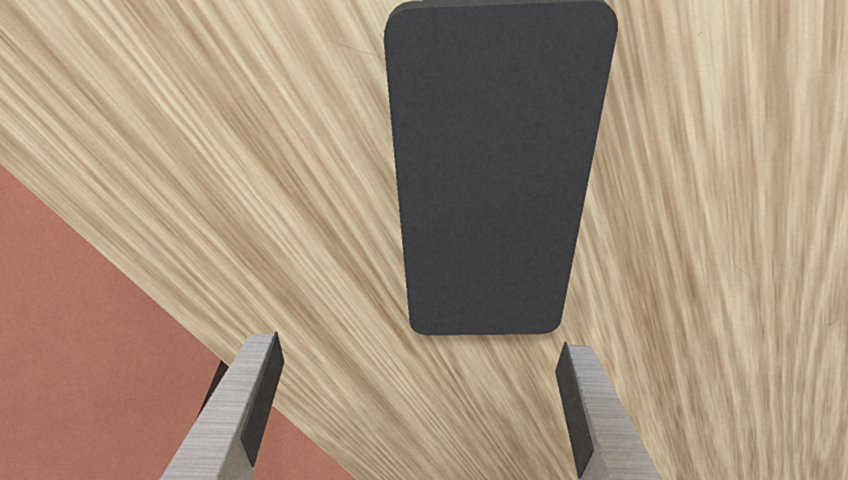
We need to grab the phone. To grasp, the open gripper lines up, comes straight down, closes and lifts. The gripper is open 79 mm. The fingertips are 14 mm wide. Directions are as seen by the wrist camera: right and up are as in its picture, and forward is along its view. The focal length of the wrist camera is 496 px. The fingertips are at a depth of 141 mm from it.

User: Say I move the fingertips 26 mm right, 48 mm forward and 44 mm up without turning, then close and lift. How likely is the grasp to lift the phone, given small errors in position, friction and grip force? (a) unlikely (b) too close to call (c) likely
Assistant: b
